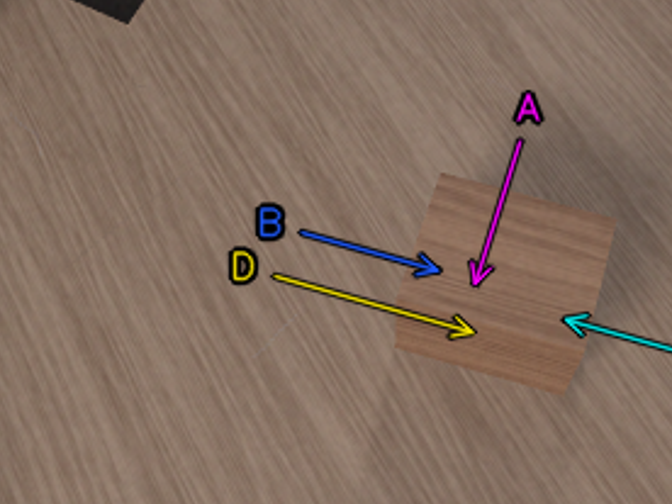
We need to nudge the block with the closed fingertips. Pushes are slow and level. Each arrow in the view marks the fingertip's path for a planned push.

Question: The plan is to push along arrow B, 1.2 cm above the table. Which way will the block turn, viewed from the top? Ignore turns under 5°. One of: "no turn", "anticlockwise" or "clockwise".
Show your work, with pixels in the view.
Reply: The push goes from (301, 232) to (437, 270).
In the view, it goes mostly right.
The center of mass is at (502, 285).
The push's line passes through the center of mass.
Pushing right, through the center of mass, slides it with almost no turn.
Answer: no turn
